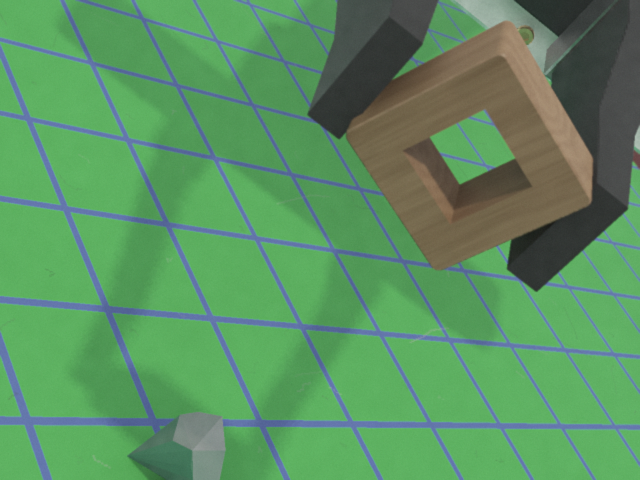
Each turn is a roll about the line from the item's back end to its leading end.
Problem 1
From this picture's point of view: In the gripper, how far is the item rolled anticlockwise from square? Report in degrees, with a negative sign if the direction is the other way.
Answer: -20
